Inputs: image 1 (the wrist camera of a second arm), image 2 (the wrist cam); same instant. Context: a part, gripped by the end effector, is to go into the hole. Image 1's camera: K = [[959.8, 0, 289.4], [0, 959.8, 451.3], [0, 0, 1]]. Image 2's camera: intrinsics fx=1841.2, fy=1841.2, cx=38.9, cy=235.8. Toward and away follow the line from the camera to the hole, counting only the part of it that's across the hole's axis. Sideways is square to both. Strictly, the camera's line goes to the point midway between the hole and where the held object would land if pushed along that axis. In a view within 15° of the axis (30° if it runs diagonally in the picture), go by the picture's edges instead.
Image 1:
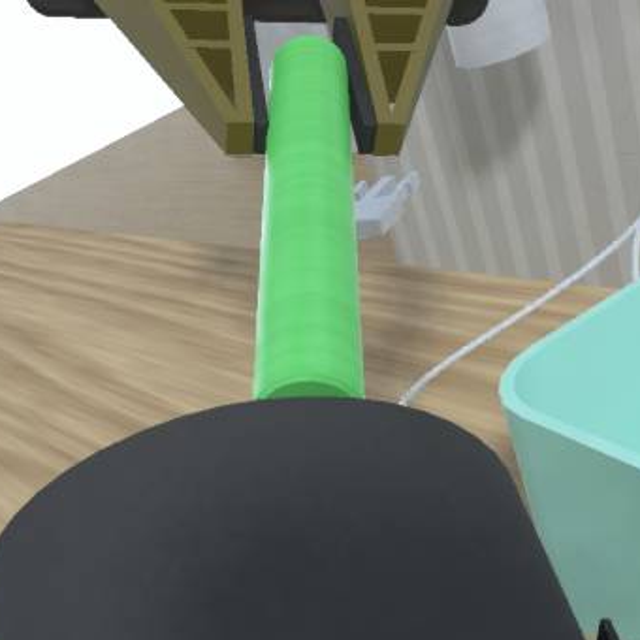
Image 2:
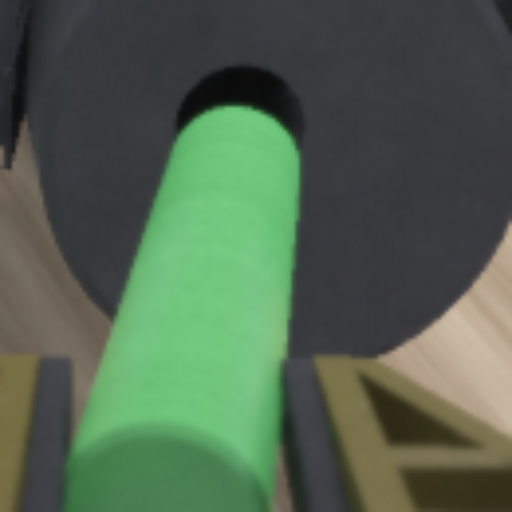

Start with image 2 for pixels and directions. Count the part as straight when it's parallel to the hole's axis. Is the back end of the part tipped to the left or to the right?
left

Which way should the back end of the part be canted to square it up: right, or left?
It should be canted right.

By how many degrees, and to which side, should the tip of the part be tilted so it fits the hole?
10° to the left

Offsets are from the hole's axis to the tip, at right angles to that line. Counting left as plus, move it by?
-2.6 mm

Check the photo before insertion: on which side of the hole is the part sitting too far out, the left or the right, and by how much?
The left, 2.6 mm

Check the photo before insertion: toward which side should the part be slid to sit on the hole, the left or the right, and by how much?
The right, 2.6 mm

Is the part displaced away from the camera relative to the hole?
No

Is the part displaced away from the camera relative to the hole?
No

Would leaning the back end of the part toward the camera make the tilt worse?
Yes

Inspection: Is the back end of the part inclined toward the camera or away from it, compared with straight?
The back end is inclined 7° toward the camera.

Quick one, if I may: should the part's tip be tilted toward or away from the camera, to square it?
Toward
